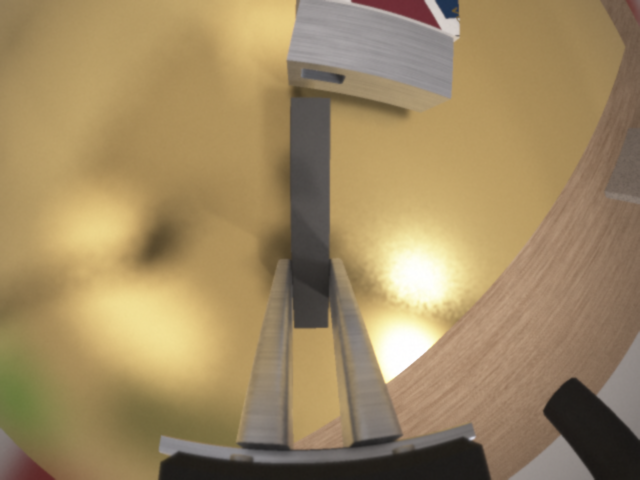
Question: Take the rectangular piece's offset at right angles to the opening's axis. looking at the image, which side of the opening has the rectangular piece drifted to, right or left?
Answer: left
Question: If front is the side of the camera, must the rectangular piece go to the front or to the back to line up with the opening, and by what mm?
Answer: To the front, 4.5 mm.
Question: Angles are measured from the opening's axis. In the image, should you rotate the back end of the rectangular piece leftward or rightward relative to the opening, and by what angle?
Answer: Leftward, 8°
